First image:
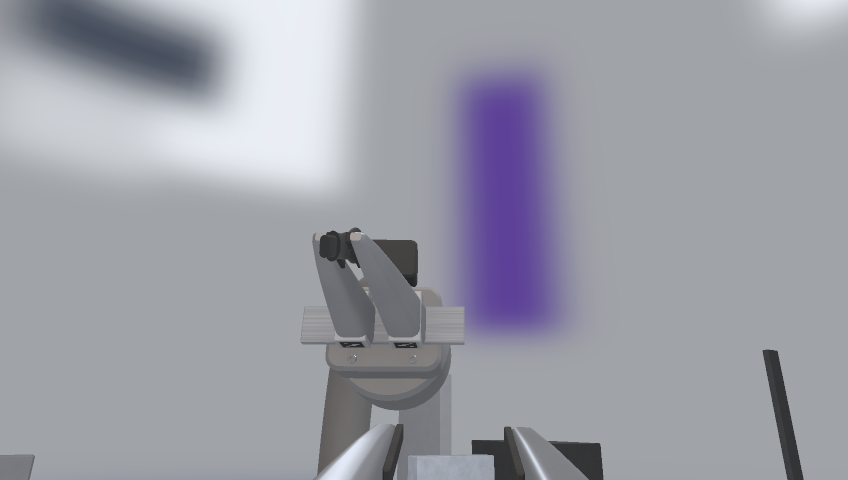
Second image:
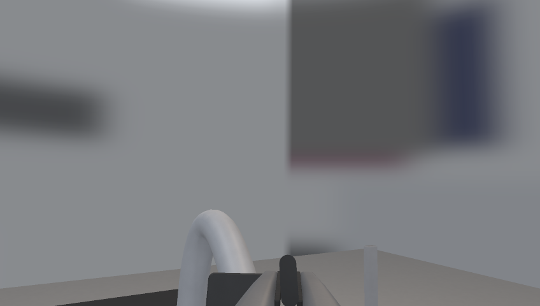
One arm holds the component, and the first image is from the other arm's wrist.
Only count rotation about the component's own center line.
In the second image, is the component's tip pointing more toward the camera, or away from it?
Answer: Away
